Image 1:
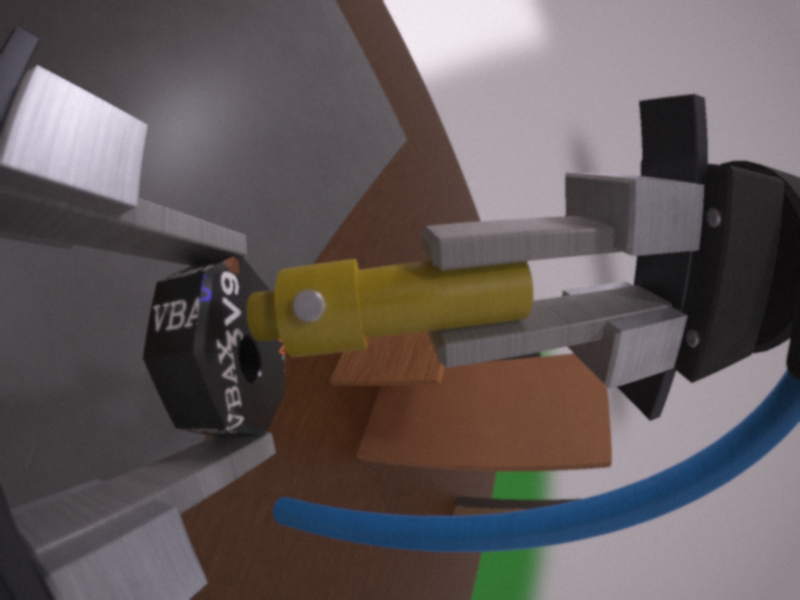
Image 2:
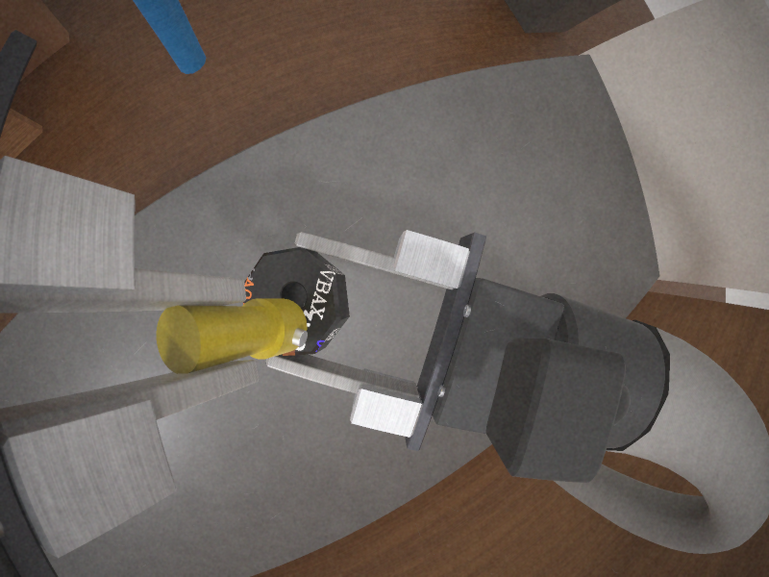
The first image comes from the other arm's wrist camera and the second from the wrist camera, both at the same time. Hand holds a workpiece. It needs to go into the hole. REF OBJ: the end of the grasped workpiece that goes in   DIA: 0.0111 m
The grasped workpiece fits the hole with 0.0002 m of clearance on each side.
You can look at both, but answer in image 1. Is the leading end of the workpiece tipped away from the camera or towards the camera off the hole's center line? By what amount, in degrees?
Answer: 5 degrees towards
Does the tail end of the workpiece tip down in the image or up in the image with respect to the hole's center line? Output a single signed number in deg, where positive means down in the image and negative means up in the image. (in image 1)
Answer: 1
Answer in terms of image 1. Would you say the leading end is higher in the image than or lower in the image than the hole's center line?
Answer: higher
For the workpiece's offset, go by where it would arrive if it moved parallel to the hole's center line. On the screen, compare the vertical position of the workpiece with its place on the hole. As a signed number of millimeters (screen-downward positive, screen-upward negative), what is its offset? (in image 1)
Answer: -9.6 mm
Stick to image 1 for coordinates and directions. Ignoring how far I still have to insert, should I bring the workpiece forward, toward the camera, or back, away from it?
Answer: I should bring it back.
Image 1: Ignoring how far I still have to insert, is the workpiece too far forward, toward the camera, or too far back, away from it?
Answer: It's too far forward.
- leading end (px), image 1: x=255, y=317
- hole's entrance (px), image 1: x=250, y=359
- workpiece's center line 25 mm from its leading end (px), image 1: x=363, y=303
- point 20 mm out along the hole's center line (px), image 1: x=327, y=349
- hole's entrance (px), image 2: x=293, y=296
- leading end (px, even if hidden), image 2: x=293, y=324
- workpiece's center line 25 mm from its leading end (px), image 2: x=257, y=329
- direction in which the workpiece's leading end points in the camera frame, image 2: [0.21, 0.03, 0.98]
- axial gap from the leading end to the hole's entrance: 5.3 mm
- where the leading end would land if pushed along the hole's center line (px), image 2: x=298, y=322
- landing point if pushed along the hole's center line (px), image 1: x=236, y=320
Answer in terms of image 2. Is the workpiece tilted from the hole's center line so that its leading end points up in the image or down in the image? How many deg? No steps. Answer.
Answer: 3 degrees down
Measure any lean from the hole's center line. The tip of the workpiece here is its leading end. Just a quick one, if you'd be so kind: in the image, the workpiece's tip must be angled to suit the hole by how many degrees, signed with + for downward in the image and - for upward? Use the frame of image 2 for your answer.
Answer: -3°
